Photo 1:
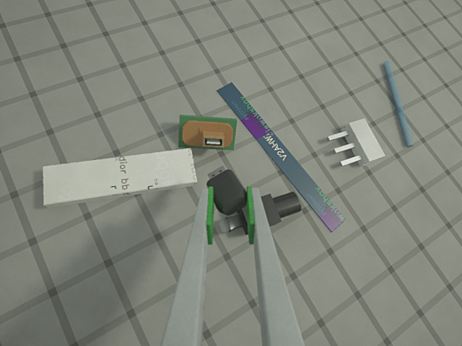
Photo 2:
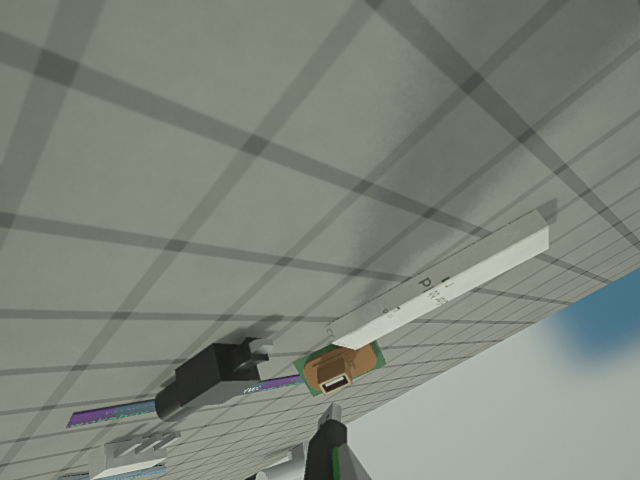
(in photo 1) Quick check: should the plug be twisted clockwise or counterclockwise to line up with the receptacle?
clockwise
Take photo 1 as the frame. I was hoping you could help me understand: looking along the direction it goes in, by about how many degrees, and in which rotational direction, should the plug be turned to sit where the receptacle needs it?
32.6° clockwise
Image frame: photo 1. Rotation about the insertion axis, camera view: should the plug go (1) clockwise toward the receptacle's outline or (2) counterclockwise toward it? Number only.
1
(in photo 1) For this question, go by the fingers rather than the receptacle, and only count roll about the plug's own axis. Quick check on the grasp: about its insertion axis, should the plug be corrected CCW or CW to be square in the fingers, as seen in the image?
CW
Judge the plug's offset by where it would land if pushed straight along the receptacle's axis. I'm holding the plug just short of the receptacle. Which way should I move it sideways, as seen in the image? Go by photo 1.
Right.
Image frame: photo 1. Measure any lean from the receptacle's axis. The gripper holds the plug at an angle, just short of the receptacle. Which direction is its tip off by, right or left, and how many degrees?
Left, 7.7 degrees
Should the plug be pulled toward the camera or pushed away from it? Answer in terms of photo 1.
pulled
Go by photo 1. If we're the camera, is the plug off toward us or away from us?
away from us
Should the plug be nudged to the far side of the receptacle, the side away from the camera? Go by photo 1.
No
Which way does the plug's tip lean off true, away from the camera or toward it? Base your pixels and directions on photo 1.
Toward
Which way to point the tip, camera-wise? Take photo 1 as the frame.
Away from the camera.
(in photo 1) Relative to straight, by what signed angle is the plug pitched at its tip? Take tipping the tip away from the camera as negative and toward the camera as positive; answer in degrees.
+1.8°
